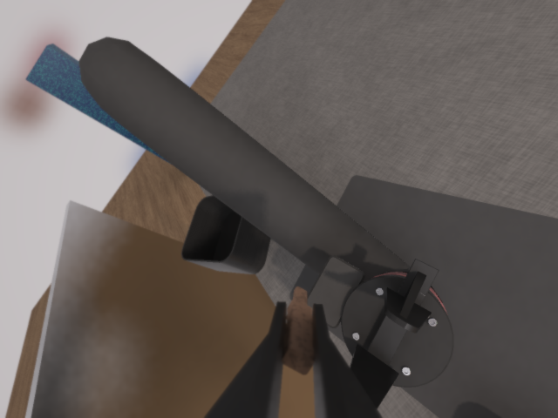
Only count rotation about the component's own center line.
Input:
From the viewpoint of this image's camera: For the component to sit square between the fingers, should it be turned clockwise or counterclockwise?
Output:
Counterclockwise
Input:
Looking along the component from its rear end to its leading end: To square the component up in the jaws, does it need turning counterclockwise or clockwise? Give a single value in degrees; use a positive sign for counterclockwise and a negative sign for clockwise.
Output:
+27
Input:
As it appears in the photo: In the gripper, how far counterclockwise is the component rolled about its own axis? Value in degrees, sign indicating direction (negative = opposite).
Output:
-27
